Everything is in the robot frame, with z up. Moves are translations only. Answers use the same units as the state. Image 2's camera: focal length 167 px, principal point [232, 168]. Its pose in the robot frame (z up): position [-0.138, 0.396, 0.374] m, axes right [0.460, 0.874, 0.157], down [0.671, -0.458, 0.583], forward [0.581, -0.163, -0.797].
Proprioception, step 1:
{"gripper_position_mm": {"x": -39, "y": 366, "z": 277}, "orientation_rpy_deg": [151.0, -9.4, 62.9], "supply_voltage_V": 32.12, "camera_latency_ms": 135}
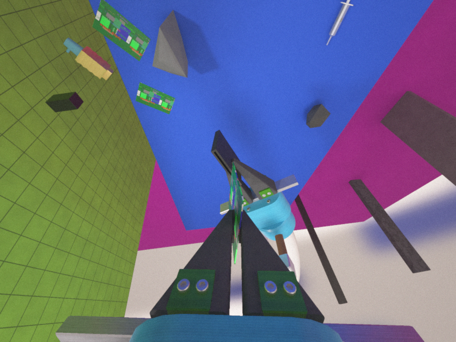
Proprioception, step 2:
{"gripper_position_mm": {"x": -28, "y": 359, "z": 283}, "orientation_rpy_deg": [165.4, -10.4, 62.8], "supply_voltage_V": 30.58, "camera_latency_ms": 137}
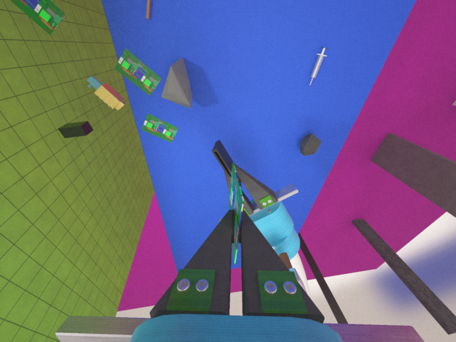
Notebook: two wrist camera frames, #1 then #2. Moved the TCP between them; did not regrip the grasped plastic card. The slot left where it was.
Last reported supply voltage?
30.58 V
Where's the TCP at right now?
{"x": -28, "y": 359, "z": 283}
